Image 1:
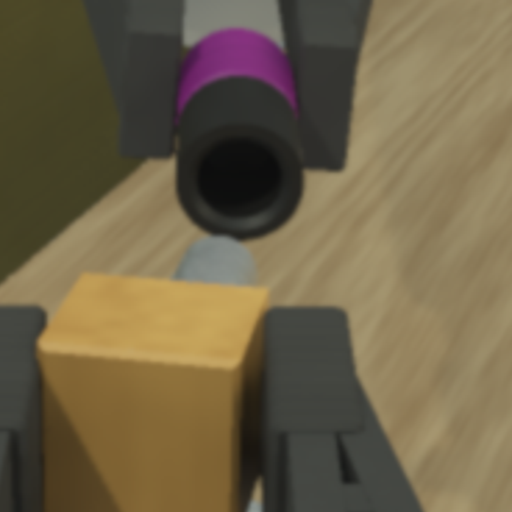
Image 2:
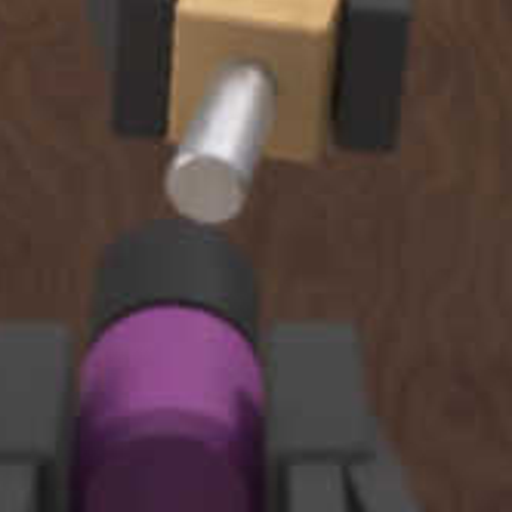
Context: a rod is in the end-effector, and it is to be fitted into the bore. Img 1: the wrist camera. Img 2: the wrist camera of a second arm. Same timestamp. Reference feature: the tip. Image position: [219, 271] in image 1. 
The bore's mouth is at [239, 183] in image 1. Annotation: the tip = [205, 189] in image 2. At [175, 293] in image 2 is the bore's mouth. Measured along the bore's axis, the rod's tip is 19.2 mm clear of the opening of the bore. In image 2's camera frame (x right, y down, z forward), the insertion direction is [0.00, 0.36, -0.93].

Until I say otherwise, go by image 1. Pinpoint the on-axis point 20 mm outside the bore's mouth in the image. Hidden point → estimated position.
[243, 277]
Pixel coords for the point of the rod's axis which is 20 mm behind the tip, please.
[175, 365]
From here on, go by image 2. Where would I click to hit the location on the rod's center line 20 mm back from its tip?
[245, 88]
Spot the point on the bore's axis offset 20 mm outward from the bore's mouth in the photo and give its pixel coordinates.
[180, 186]
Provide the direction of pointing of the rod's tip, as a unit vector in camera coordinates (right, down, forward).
[-0.19, 0.43, -0.88]
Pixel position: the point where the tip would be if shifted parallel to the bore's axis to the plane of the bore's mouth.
[203, 292]
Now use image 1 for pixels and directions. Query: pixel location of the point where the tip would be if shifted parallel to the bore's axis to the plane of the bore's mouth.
[218, 180]
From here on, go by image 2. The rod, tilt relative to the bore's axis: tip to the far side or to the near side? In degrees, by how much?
Far side, 5°
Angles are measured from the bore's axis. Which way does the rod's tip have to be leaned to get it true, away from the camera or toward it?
Toward
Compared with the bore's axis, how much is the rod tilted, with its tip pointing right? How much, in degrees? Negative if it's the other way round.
-11
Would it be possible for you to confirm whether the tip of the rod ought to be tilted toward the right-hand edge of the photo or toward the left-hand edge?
It ought to be tilted toward the right-hand edge.
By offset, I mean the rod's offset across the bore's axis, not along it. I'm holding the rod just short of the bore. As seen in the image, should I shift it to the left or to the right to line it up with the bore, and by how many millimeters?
To the left, 2.1 mm
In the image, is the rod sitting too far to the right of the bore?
Yes
